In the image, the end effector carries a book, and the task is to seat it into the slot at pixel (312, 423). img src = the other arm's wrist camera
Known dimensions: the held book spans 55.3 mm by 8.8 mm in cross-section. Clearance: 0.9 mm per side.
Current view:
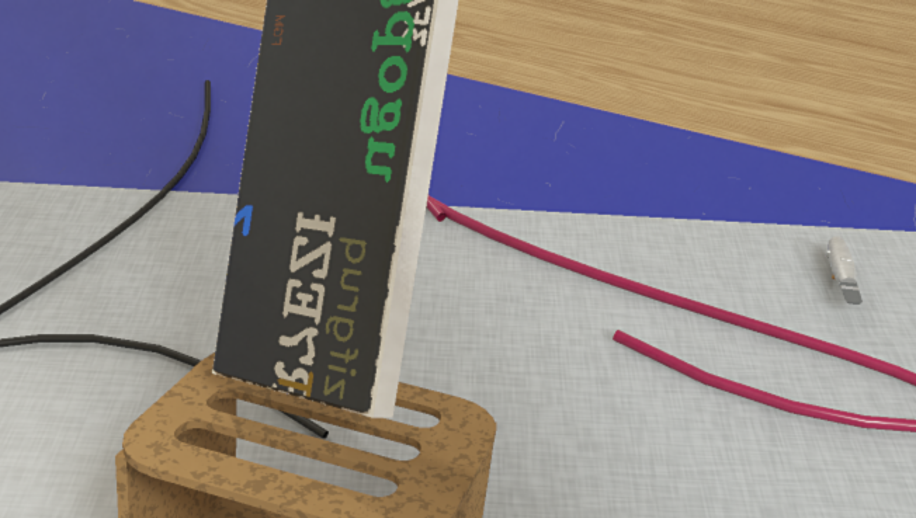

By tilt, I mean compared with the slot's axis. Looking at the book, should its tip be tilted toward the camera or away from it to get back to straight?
away
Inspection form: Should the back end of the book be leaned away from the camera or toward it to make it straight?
The back end should be leaned 24° toward the camera.
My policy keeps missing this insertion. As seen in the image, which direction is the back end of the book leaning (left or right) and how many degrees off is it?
Right, 6 degrees
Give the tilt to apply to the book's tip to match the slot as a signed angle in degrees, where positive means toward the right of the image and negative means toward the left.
+6°
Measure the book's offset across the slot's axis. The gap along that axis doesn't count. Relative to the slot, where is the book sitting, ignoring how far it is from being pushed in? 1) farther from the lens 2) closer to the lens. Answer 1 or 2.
2
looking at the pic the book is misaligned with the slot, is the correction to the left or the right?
to the right
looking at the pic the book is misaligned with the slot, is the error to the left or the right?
to the left
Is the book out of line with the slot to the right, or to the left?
left
